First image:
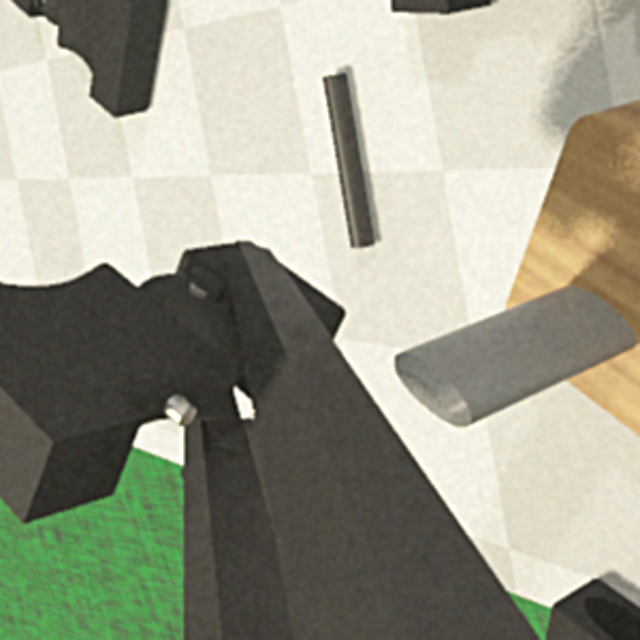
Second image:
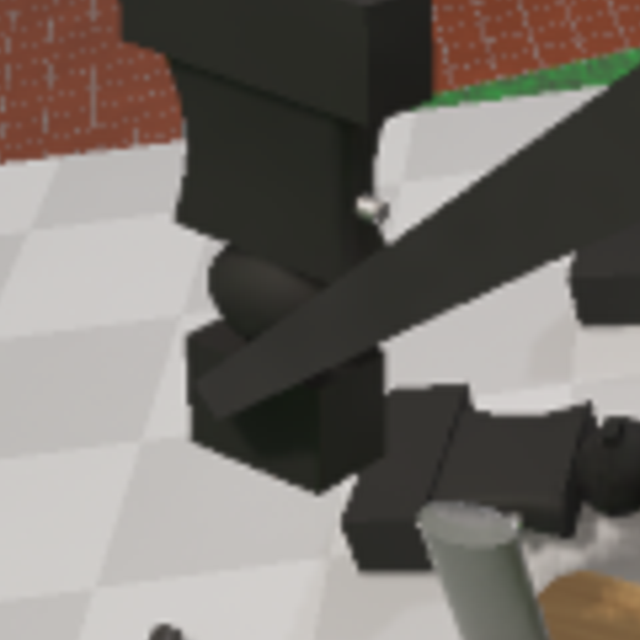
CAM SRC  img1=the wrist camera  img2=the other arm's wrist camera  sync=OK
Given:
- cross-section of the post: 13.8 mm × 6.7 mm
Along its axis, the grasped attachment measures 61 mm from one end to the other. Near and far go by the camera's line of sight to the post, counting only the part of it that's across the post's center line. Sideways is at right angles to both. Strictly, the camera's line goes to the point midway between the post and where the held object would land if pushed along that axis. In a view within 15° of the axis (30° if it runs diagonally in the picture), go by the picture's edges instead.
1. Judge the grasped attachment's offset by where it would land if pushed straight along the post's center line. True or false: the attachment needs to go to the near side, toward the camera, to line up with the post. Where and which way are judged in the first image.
True
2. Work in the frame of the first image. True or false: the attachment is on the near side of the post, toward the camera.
False
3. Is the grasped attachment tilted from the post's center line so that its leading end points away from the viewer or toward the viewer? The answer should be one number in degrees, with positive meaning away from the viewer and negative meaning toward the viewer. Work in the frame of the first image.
17
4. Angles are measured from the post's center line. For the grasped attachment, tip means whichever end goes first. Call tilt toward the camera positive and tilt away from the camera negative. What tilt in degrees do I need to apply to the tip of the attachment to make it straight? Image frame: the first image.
+17°
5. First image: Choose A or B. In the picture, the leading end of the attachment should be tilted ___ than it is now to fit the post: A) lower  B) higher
B
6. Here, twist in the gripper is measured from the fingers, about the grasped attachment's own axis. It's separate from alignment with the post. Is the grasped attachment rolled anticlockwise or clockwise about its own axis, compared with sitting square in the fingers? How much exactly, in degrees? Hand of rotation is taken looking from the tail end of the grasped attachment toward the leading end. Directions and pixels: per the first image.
0°
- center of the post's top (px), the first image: (422, 393)
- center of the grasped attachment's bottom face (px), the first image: (280, 308)
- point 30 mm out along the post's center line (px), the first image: (246, 469)
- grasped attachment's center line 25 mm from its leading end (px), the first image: (167, 334)
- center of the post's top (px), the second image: (463, 513)
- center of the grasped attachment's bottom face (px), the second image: (289, 449)
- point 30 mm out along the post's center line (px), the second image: (393, 307)
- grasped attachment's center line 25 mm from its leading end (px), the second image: (283, 261)
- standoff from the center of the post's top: 4.6 mm
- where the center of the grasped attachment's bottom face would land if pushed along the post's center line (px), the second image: (300, 478)
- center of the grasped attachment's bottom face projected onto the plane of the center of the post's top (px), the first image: (304, 300)
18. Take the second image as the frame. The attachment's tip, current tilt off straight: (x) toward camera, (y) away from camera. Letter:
x
